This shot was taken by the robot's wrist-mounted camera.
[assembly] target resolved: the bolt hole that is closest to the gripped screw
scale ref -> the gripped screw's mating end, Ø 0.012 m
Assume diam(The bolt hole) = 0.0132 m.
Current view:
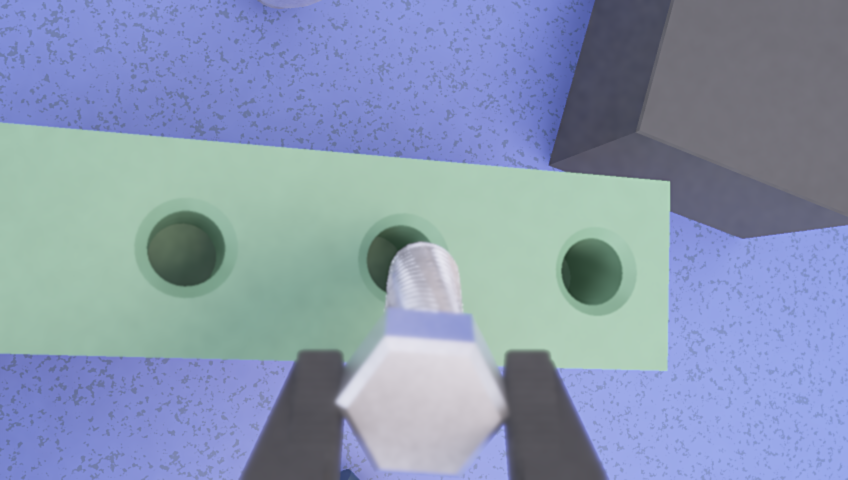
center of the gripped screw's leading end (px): [423, 274]
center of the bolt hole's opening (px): [404, 260]
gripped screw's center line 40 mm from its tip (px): [423, 385]
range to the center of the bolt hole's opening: 17.1 cm
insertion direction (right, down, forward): [-0.28, 0.08, 0.96]
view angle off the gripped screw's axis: 21.0 degrees
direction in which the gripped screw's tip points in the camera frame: [0.00, -0.32, 0.95]
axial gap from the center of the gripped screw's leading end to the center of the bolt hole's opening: 12 mm
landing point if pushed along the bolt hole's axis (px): [405, 276]

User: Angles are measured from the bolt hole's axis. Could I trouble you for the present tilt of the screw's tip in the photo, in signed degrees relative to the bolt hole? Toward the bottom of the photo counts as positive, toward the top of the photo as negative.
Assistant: -20.1°

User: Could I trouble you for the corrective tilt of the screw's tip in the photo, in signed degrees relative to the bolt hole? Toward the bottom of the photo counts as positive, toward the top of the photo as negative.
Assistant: +20.1°

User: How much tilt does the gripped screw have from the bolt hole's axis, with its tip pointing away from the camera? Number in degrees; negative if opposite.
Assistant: 20.4

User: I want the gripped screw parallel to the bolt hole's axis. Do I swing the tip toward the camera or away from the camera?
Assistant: toward
